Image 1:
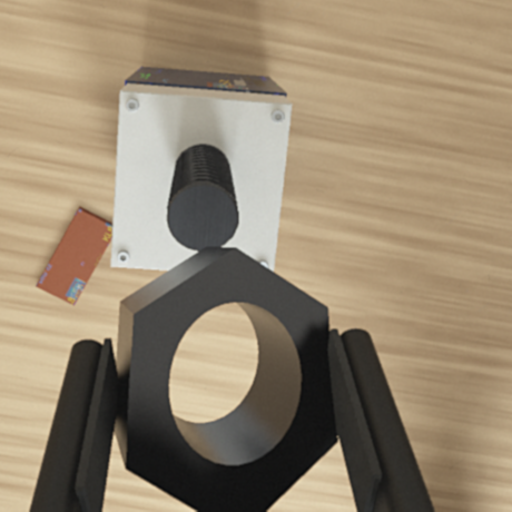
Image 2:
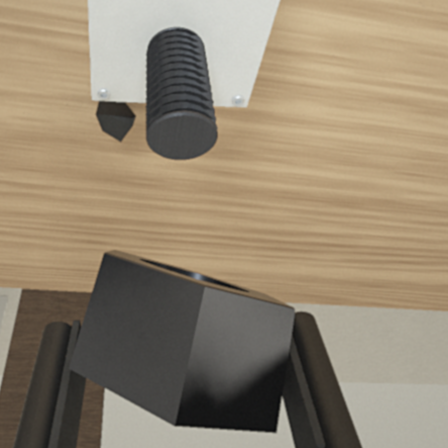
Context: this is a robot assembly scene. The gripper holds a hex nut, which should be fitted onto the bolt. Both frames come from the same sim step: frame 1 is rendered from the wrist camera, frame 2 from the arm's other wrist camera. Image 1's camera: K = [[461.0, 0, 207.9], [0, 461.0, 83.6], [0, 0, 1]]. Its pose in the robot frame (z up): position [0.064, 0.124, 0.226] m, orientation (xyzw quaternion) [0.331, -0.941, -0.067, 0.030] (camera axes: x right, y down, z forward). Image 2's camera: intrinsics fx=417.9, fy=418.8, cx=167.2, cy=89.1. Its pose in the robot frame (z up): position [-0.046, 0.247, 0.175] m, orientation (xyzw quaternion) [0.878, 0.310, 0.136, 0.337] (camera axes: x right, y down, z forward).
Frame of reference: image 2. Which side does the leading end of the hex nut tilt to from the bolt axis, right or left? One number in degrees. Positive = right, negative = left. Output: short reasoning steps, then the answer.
Leading end at [193, 274]
20 mm back along its center line: [169, 378]
If it were straight, that would be at [201, 383]
The difference has a component of 32.8 px left
At about 5.15 px/mm, that's 32.8 / 5.15 = 6.4 mm
Its tail end leans asin(6.4 / 20) = 19° that way, so its leading end points right
Final answer: 19

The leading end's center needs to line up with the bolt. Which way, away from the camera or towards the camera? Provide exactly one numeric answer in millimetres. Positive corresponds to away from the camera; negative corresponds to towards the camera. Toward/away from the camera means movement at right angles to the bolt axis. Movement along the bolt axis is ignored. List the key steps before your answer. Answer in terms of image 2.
Image 2: leading end at [193, 274], bolt at [182, 139]
Image 1: leading end at [205, 354], bolt at [202, 218]
Let g be the gap along the axis, d the offset away from image 2's camera, and s the offset to the right in image 2
s ≈ 0.3 mm
In image 2 it looks 29.6 mm out along the axis: 0.76 g + 0.65 d = 29.6
In image 1 it looks 28.4 mm out along the axis: 0.42 g - 0.91 d + 0.08 s = 28.4
Solving: g = 47.0 mm, d = -9.5 mm
Final answer: 9.5

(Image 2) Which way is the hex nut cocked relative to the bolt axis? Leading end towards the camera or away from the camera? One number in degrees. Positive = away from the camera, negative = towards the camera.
-26
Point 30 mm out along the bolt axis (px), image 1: [202, 270]
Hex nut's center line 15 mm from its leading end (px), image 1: [227, 371]
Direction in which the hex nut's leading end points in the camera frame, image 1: [-0.29, 0.31, 0.90]
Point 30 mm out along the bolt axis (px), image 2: [188, 225]
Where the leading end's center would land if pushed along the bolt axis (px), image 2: [181, 118]
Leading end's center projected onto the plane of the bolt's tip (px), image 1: [204, 247]
